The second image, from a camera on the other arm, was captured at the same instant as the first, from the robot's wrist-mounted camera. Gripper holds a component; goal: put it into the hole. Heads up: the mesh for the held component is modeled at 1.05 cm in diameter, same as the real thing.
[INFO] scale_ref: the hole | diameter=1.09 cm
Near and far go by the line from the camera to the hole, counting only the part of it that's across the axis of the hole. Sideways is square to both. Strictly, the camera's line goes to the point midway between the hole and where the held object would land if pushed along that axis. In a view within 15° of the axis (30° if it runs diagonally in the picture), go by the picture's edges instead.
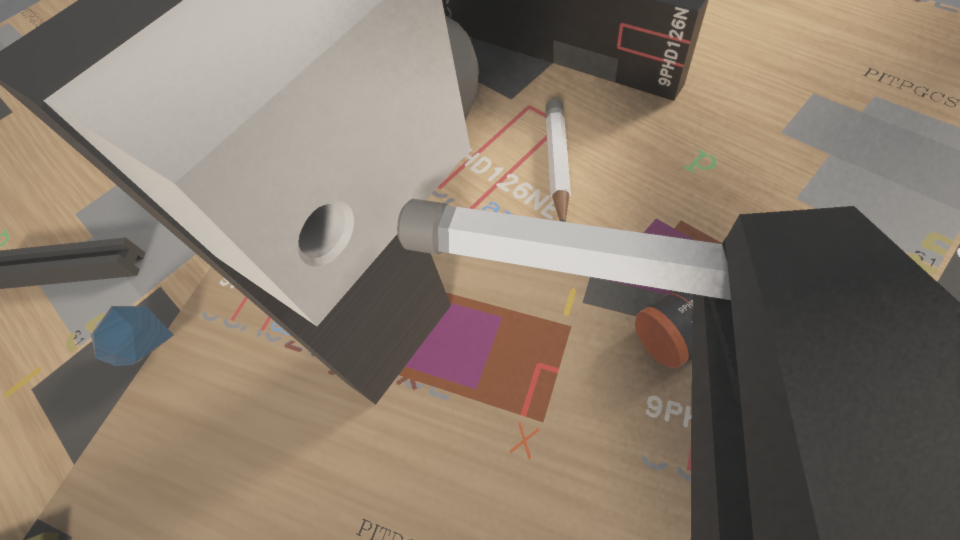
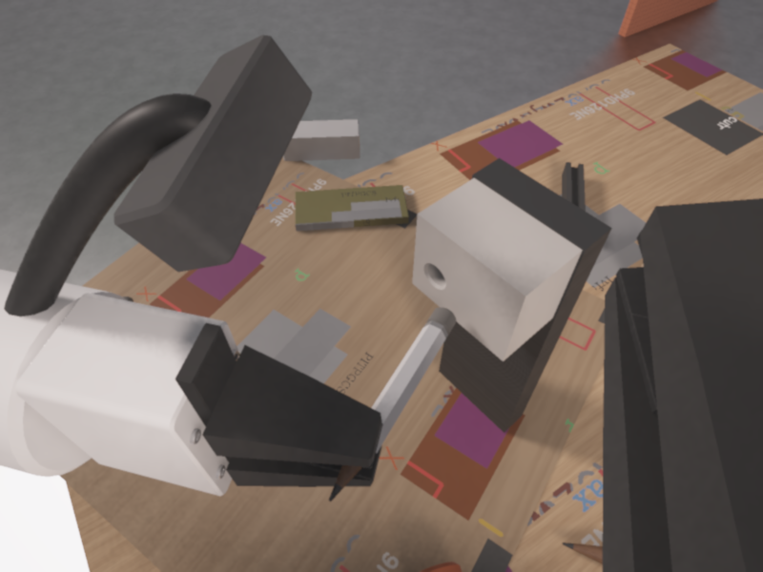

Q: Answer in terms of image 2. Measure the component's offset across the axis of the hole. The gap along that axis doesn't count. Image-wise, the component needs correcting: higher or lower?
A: Higher
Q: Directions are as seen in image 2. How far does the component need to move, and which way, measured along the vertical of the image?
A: 16 mm toward the top
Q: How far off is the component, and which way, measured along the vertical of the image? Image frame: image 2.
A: 16 mm toward the bottom
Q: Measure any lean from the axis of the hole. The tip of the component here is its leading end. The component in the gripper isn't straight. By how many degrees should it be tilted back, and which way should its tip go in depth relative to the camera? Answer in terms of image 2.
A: 10°, tip toward the camera
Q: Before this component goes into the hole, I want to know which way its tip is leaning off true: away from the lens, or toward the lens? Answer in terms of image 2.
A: Away from the lens
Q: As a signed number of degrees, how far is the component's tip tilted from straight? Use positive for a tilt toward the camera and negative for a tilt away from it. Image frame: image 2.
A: -10°
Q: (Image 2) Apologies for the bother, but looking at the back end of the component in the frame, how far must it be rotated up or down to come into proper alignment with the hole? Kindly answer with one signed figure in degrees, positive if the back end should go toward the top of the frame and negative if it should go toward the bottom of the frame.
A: +16°
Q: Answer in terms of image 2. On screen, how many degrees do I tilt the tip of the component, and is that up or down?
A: 16°, down
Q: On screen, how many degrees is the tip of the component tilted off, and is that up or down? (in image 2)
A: 16°, up
